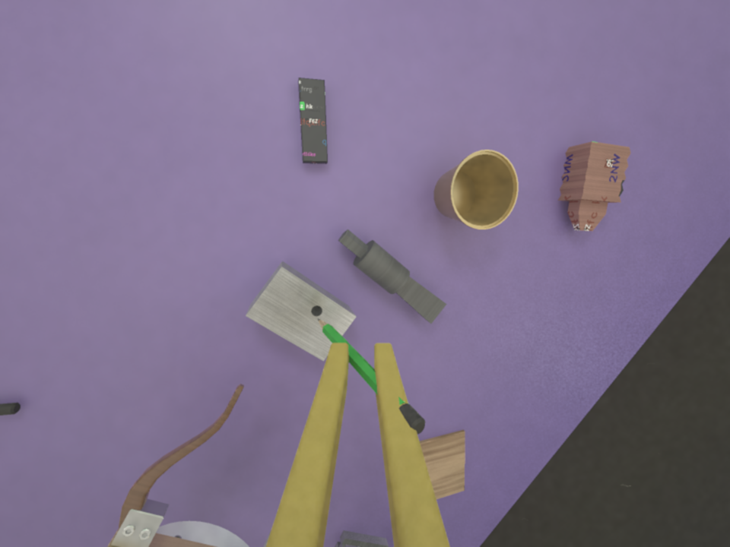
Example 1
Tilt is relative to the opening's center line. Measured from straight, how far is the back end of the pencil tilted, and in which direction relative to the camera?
8.5°, away from the camera
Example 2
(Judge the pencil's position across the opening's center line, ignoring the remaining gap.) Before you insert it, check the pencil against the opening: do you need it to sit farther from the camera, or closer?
Closer
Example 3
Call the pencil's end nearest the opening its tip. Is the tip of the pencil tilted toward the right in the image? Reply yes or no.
no
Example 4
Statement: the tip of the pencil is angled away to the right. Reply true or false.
false
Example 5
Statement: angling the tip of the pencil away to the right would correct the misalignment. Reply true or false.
true
